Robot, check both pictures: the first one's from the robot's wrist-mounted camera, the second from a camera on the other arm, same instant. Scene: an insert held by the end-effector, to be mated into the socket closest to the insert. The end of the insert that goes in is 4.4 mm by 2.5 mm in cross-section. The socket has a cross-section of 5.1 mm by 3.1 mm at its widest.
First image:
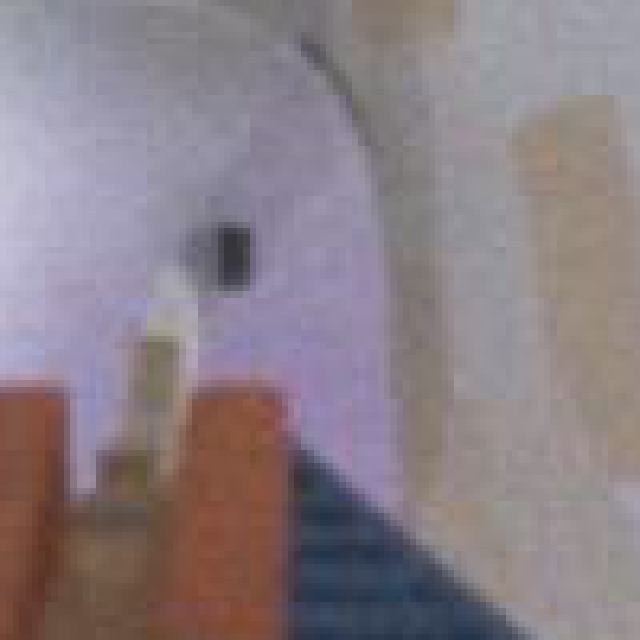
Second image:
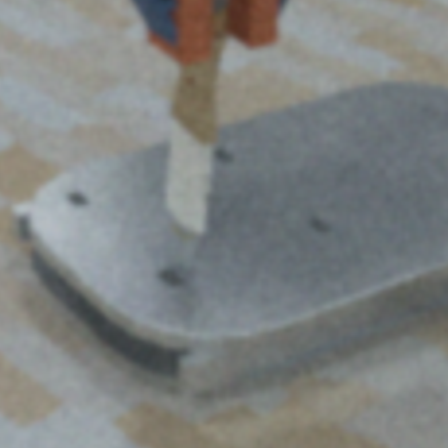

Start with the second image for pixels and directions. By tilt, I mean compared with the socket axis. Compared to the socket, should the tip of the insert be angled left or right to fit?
Right.

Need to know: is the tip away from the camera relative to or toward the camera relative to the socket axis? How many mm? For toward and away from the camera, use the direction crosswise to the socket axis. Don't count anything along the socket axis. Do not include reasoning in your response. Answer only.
Away, 4.7 mm

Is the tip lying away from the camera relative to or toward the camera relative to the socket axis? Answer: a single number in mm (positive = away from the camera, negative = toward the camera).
4.7

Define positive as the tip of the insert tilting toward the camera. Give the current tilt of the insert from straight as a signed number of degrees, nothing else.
-4.9

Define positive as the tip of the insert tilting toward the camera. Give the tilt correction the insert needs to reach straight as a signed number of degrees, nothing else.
4.9

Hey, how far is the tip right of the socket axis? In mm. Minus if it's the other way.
1.8

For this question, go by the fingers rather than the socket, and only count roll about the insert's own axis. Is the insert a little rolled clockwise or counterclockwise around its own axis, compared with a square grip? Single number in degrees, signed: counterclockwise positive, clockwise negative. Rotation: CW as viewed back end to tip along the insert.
0.0

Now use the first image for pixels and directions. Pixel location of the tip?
[183, 297]

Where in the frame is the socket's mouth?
[233, 257]

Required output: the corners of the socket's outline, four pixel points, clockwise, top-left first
[212, 226], [251, 225], [253, 289], [215, 290]

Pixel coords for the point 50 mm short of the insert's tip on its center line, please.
[121, 582]

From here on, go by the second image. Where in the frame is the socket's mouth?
[170, 277]

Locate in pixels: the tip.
[181, 261]

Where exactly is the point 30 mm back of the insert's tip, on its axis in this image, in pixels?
[194, 113]

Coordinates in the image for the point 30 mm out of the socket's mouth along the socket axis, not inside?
[172, 120]

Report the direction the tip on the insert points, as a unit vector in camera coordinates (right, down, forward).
[-0.14, 0.73, 0.66]

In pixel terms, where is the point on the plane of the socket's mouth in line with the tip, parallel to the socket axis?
[181, 263]

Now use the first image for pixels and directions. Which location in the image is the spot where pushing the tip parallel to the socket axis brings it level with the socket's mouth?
[184, 295]

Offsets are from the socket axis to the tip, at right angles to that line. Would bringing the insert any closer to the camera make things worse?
No
